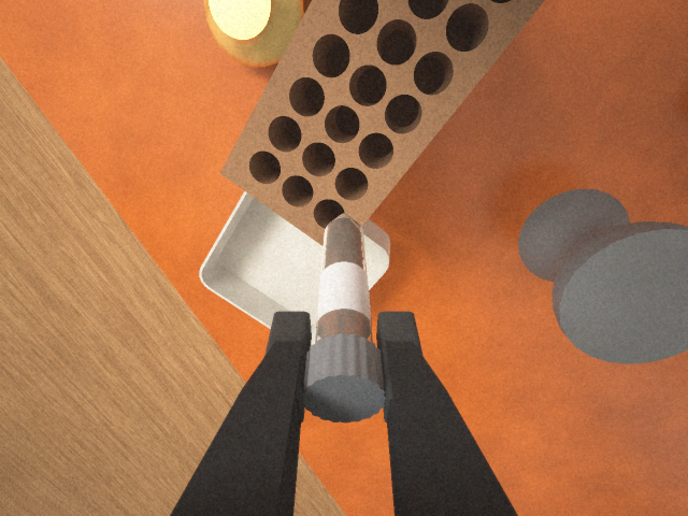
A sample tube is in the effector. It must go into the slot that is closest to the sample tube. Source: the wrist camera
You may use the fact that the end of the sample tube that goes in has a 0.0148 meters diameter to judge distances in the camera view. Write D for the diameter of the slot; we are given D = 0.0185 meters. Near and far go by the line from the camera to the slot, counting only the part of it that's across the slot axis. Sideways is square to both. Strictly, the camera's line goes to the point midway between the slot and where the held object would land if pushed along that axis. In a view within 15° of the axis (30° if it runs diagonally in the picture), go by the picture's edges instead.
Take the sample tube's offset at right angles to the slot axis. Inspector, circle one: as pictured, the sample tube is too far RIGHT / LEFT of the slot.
Right
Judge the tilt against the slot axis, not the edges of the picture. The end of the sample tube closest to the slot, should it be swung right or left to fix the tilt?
It should be swung right.
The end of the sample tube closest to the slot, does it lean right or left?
It leans left.
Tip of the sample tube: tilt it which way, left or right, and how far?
12° to the right
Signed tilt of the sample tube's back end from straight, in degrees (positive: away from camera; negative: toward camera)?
+6°
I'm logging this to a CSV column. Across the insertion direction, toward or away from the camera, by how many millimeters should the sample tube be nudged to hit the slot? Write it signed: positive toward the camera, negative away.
-2.9
